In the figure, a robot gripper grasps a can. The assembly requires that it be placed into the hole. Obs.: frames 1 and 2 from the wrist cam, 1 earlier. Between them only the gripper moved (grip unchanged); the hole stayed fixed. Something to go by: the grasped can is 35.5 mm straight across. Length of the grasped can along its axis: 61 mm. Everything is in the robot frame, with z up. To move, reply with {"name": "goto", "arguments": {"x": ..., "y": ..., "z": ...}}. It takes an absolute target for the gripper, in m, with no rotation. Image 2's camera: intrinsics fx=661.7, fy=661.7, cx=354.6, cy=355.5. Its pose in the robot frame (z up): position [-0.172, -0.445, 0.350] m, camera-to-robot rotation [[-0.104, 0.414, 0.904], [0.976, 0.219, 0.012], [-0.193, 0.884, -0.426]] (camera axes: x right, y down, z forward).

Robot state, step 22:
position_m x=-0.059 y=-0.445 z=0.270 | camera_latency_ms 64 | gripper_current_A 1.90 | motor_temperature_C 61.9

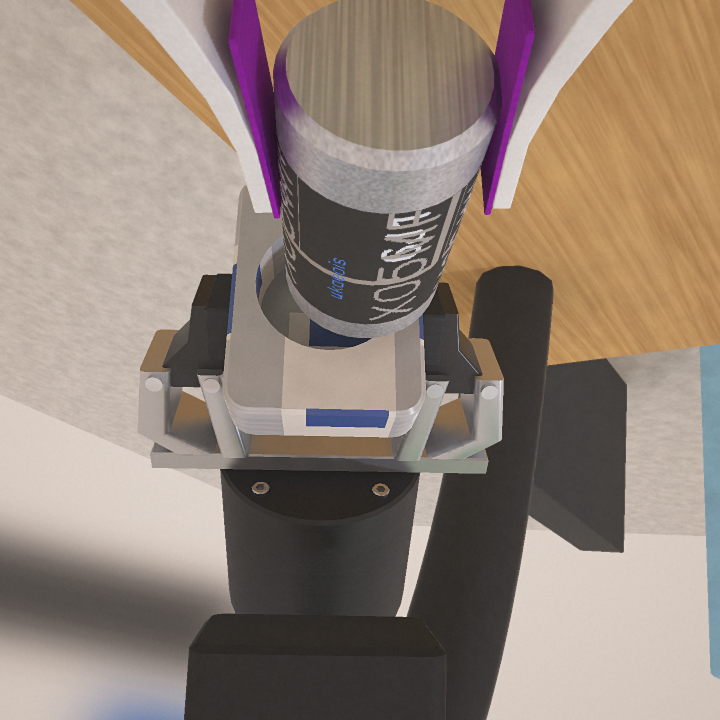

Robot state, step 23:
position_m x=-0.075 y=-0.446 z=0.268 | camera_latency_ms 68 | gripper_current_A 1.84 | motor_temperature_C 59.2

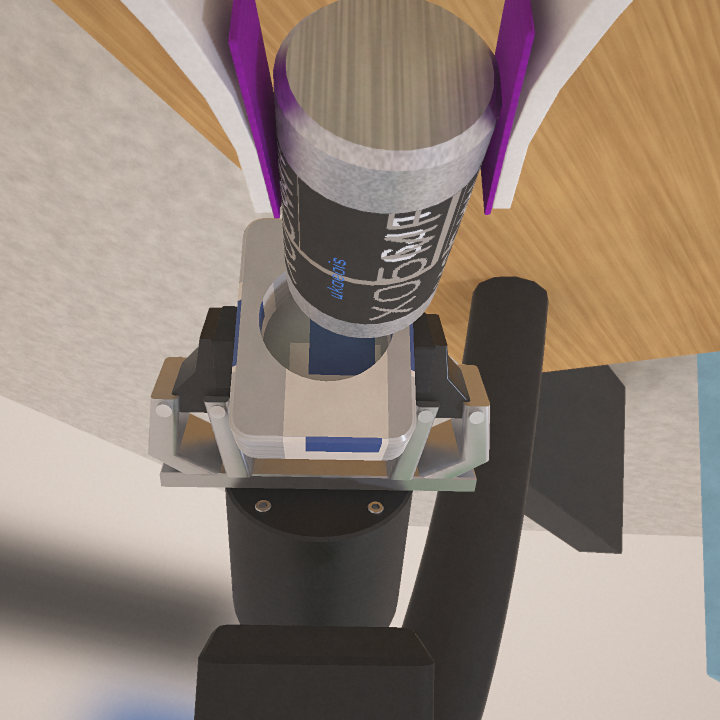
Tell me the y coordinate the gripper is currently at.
-0.446 m

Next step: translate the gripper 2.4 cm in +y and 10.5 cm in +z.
{"name": "goto", "arguments": {"x": -0.075, "y": -0.422, "z": 0.373}}
